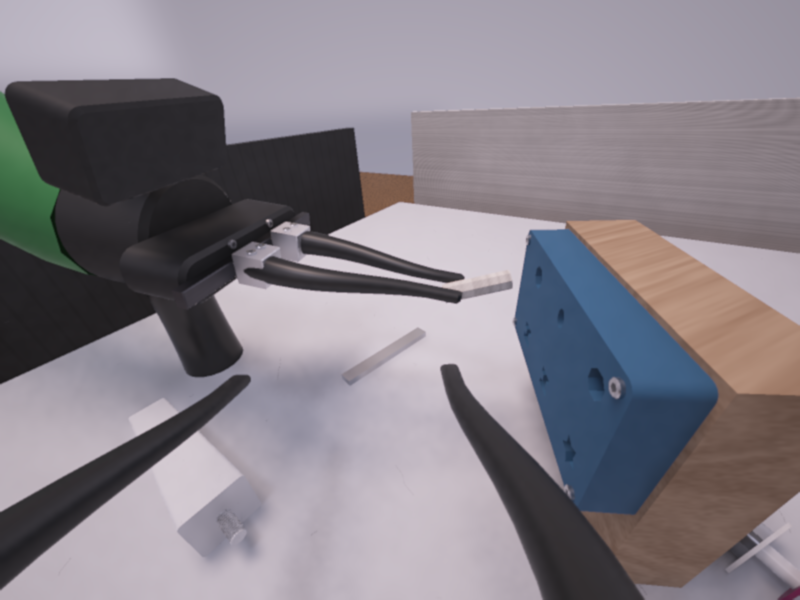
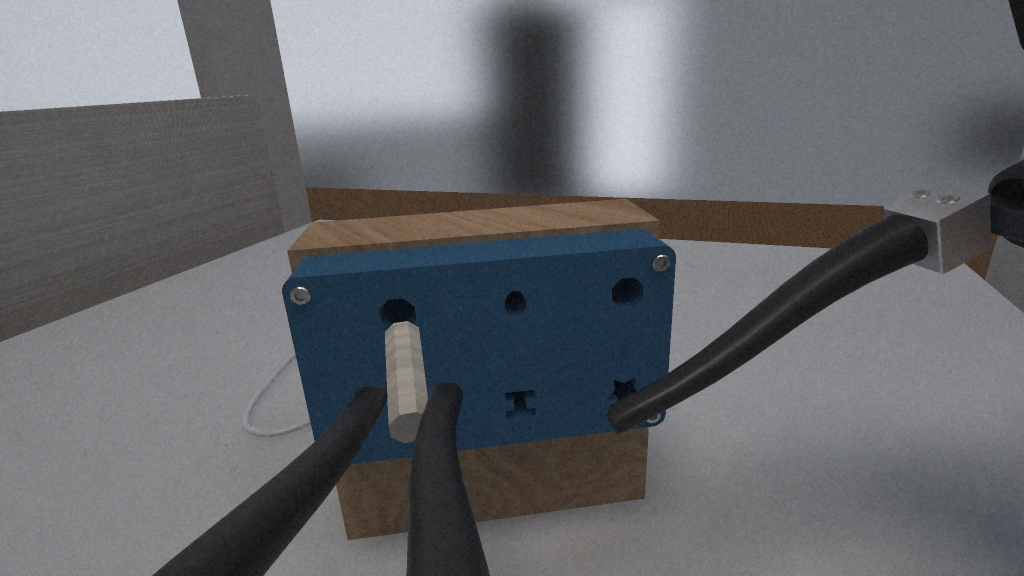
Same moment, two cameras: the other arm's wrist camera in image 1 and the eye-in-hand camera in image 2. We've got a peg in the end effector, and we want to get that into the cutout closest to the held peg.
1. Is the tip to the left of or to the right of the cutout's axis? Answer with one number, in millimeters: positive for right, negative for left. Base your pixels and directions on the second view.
2.4

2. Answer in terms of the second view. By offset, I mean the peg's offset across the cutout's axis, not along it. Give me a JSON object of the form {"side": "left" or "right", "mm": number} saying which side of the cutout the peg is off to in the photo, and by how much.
{"side": "right", "mm": 2.4}

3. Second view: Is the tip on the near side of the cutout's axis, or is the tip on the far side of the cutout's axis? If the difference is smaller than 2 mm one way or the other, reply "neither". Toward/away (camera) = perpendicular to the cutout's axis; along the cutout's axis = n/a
neither

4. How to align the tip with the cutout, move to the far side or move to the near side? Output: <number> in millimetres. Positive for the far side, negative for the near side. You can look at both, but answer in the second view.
0.7

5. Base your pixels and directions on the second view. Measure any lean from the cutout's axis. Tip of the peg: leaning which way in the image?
Left

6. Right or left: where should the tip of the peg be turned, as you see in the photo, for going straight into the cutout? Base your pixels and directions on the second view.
right

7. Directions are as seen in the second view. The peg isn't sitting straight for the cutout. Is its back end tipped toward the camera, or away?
Away

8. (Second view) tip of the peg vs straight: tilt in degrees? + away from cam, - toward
-10°

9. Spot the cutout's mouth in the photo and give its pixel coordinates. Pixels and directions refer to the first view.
(538,277)

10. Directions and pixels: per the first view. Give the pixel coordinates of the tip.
(510,279)

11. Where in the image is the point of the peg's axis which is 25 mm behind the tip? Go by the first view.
(463,289)

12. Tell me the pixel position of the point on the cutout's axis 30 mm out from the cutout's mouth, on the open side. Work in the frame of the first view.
(481,277)

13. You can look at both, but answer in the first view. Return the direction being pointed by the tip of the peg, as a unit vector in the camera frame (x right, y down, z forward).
[0.97, -0.21, -0.14]

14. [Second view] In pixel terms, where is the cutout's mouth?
(397,315)

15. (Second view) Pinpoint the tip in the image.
(402,335)

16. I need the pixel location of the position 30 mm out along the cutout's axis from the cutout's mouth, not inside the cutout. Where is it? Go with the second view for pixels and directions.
(389,361)

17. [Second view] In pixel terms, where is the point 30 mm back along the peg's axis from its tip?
(409,409)

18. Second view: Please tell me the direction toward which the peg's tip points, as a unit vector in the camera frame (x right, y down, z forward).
[-0.23, -0.53, 0.82]

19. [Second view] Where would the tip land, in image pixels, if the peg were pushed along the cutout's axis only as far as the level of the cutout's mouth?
(405,314)

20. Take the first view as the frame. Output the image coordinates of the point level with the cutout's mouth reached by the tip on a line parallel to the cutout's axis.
(539,279)
